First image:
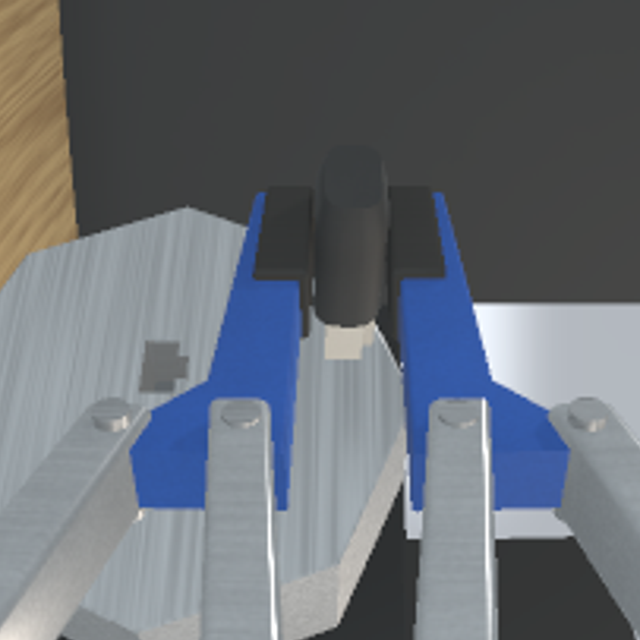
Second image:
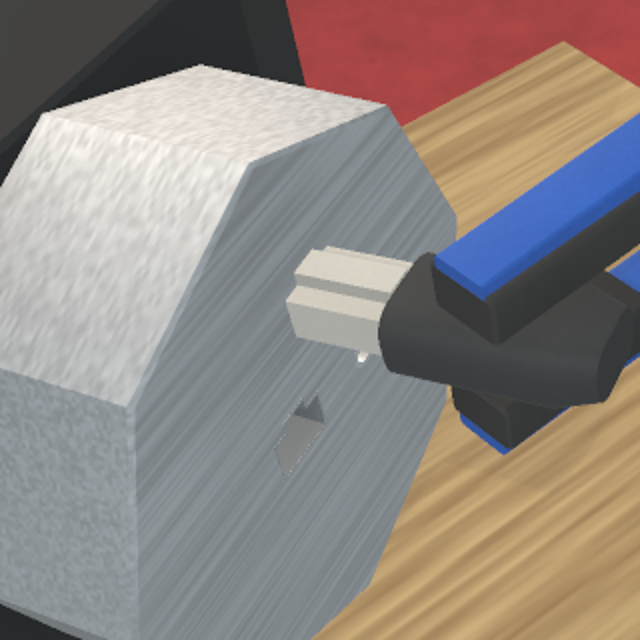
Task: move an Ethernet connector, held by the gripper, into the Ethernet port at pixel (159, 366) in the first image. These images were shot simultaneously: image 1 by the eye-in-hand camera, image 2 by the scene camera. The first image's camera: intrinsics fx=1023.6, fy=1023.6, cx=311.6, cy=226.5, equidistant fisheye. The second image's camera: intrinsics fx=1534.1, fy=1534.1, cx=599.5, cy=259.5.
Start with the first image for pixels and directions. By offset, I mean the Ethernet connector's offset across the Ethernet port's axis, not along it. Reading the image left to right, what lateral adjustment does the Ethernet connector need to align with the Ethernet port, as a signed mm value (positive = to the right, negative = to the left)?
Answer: -35 mm

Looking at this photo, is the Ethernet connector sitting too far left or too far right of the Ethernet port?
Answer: It's sitting too far right.

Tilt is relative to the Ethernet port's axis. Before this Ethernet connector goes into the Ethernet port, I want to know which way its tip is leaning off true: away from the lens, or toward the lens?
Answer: Away from the lens

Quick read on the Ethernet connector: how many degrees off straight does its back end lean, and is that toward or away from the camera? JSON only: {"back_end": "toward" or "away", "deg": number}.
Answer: {"back_end": "toward", "deg": 3}
